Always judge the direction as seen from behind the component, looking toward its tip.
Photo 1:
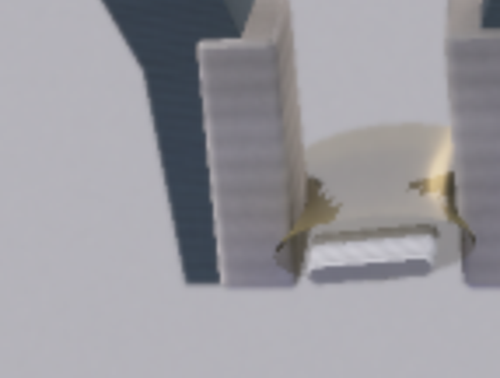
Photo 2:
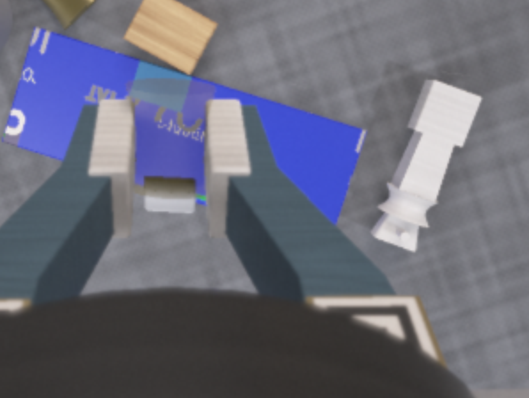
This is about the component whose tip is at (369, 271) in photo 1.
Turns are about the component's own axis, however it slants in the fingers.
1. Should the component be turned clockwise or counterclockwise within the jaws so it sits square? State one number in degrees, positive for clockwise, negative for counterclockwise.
-5
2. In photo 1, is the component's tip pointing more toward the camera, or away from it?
Toward
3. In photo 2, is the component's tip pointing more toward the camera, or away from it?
Away
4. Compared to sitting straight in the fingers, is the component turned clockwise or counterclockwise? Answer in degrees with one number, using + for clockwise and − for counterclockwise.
5
